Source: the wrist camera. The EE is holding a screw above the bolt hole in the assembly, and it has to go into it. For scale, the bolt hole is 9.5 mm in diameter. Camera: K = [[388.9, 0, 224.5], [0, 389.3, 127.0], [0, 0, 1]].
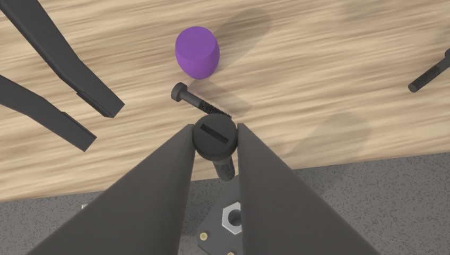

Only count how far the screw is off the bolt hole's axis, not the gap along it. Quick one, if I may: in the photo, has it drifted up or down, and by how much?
Up, 11.6 mm

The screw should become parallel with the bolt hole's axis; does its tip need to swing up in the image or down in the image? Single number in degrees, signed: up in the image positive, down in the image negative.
0
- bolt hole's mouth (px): [236, 217]
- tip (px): [226, 173]
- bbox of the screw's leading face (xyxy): [217, 164, 235, 181]
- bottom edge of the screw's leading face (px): [226, 181]
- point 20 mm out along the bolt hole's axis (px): [235, 211]
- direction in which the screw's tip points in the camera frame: [0.08, 0.36, 0.93]

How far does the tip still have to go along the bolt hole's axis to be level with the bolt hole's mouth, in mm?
Hard to tell when looking along the axis: roughly 46 to 70 mm. A side view would help.
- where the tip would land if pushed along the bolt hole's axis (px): [231, 197]
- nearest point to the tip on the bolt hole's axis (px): [232, 199]
